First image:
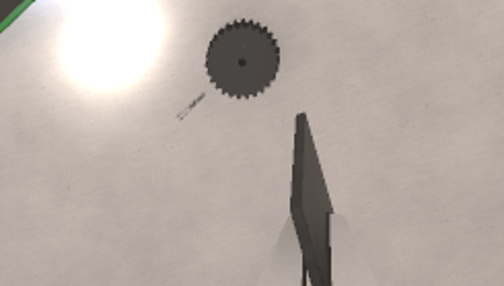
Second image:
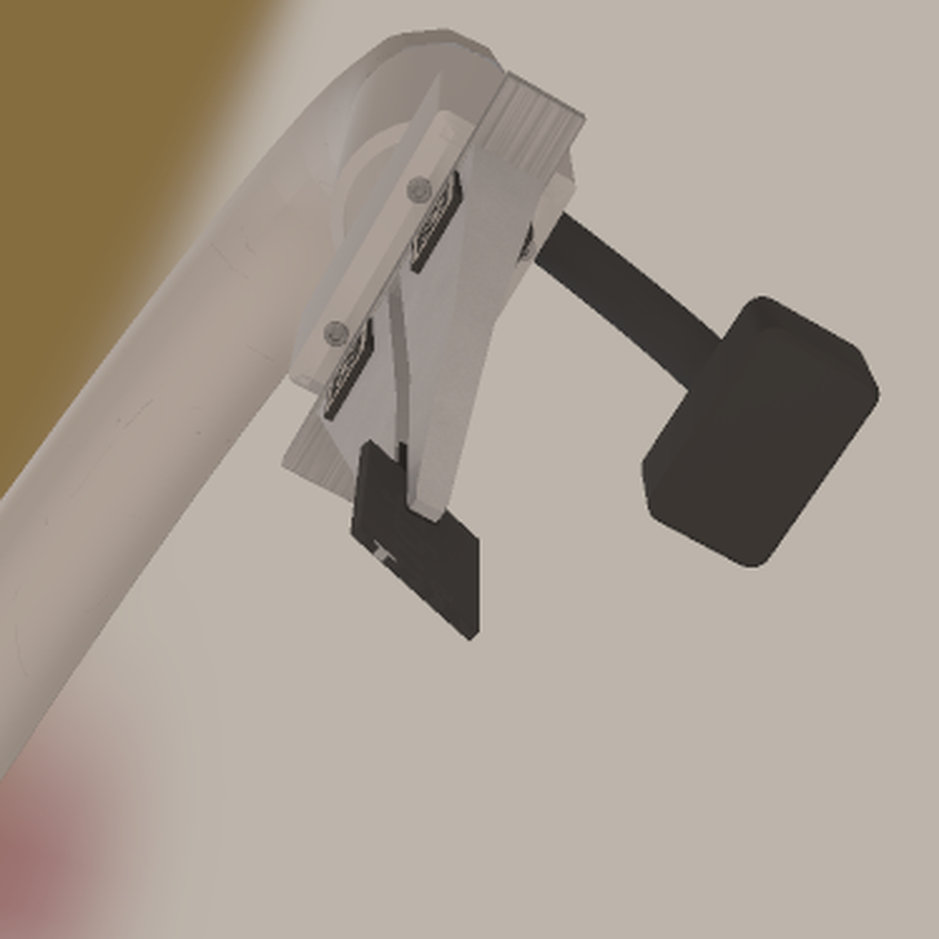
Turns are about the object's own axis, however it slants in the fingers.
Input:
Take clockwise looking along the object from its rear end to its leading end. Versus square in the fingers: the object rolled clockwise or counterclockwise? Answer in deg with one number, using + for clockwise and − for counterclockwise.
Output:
-16

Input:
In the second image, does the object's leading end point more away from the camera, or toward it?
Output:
Toward

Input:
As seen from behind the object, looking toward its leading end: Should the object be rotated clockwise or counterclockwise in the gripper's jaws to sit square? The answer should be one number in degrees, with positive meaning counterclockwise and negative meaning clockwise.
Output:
-16
